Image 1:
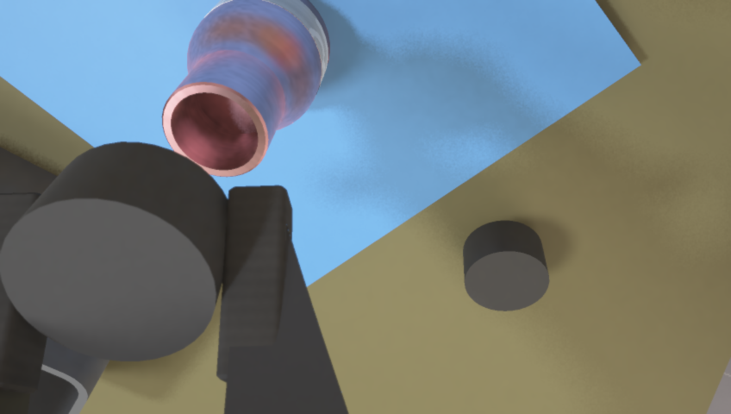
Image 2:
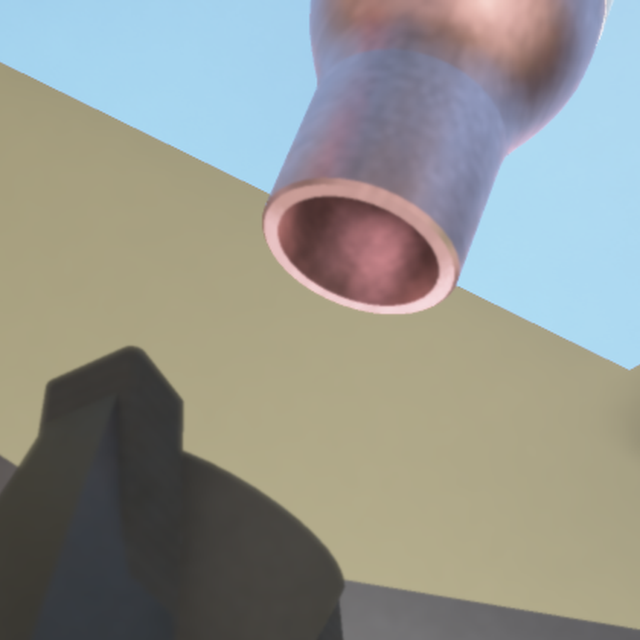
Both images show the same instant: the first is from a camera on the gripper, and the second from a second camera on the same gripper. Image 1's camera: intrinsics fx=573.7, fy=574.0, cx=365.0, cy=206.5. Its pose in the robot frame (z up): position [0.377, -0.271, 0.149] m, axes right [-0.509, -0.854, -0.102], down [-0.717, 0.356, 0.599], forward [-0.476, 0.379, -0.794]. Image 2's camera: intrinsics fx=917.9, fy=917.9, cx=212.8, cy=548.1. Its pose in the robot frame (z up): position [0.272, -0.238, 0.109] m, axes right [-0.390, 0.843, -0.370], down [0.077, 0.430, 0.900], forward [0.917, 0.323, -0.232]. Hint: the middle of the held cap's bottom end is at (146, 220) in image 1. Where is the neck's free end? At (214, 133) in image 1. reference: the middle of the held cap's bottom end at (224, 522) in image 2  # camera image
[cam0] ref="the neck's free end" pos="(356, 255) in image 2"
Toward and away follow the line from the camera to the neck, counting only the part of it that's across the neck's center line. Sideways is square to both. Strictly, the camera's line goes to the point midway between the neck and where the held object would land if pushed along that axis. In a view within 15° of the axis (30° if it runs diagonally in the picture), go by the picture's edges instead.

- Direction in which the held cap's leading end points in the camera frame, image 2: [0.50, -0.82, 0.27]
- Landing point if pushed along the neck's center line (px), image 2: (333, 256)
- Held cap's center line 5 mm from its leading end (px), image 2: (197, 565)
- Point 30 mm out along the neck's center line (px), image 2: (250, 518)
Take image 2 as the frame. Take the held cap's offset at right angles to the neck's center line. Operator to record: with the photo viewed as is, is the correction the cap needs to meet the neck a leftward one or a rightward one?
Rightward
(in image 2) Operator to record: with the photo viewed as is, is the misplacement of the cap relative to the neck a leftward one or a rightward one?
Leftward
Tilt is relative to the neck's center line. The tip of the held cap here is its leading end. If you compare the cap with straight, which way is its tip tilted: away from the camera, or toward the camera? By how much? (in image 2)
Away from the camera, 3 degrees
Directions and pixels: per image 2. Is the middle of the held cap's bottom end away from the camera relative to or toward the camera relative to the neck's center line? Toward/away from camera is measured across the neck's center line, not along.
Away
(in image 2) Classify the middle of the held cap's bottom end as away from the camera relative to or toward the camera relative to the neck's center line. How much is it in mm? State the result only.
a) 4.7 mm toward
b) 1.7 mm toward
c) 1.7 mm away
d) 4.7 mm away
c
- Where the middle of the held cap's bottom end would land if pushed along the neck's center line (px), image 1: (212, 120)
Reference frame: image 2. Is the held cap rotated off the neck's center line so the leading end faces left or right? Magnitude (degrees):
Right, 9°
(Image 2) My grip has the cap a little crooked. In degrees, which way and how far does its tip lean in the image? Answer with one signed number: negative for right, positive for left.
-9°
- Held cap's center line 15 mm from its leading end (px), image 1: (111, 286)
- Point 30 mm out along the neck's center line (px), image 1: (152, 231)
